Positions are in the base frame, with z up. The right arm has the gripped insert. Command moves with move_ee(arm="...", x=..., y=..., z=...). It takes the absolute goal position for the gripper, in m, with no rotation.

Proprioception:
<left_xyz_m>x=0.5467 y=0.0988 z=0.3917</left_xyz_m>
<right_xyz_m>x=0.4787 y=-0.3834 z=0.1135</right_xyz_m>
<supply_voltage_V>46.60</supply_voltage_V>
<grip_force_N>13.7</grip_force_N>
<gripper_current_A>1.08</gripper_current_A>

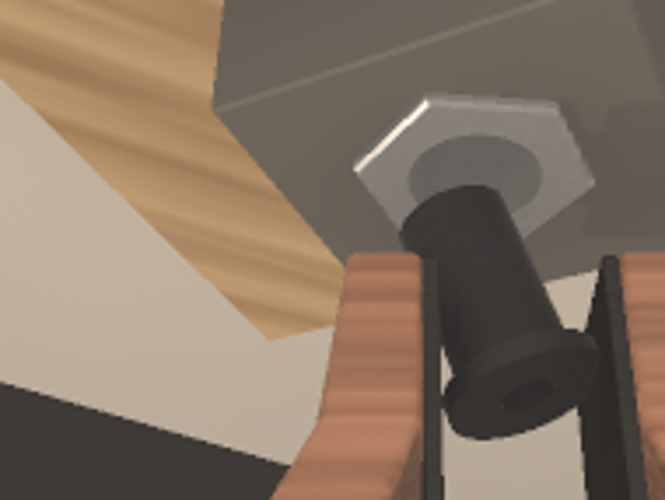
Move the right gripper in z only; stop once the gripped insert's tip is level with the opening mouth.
move_ee(arm="right", x=0.4787, y=-0.3834, z=0.1091)
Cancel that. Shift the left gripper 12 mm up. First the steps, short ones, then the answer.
Now at x=0.5467 y=0.0988 z=0.3917
Move by x=0.0000 y=0.0000 z=0.0120
x: 0.5467 + 0.0000 = 0.5467
y: 0.0988 + 0.0000 = 0.0988
z: 0.3917 + 0.0120 = 0.4037
Final answer: move_ee(arm="left", x=0.5467, y=0.0988, z=0.4037)
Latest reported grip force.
13.7 N
